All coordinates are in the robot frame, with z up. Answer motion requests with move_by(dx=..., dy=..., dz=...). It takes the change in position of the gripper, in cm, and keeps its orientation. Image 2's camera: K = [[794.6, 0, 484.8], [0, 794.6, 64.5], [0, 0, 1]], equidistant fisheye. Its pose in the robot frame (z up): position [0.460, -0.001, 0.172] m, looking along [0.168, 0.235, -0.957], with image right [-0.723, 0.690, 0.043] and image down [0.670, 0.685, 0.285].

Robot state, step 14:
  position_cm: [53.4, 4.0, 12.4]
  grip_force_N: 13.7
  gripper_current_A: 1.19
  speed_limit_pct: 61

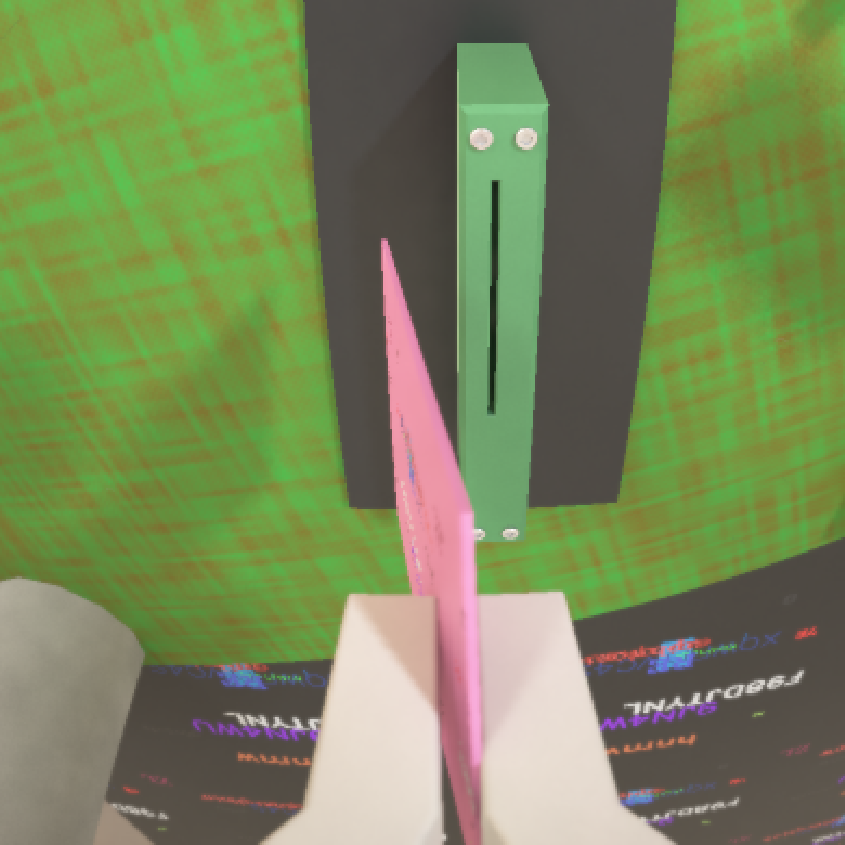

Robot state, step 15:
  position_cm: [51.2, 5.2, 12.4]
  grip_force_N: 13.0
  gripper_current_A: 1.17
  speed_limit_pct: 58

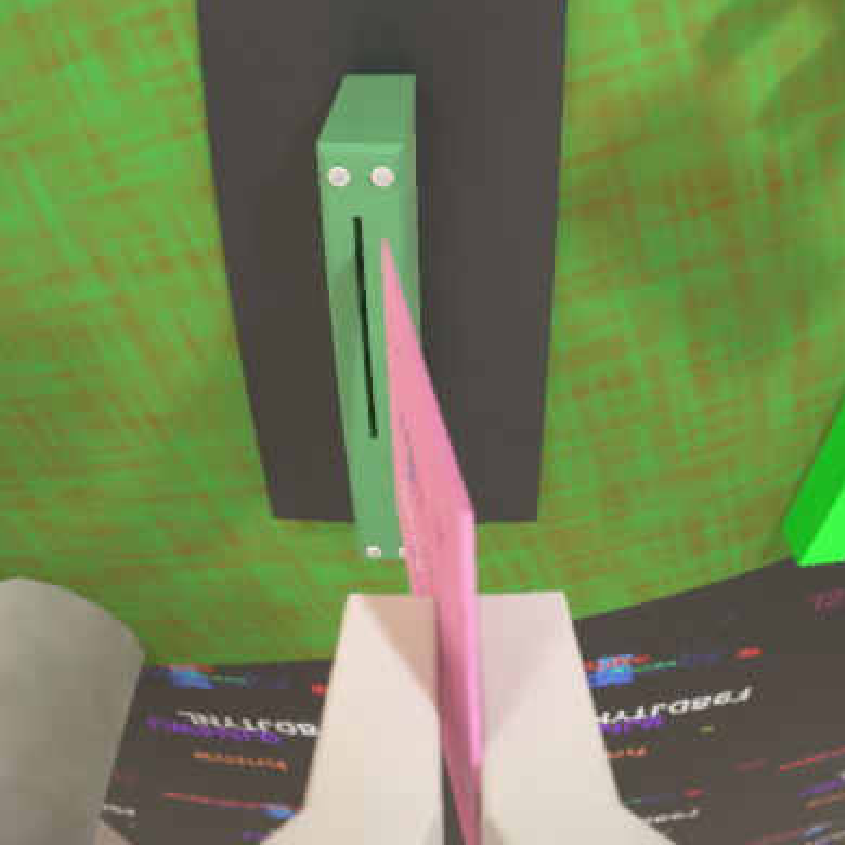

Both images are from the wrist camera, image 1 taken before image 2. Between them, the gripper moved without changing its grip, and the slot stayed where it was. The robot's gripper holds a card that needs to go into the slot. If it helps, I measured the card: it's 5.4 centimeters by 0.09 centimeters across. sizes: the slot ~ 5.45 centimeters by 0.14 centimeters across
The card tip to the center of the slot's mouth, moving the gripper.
move_by(dx=0.5, dy=-0.3, dz=-1.5)

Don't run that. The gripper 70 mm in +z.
move_by(dx=0.0, dy=0.0, dz=7.0)

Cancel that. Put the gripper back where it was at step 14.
move_by(dx=2.2, dy=-1.2, dz=0.0)

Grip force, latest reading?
13.0 N
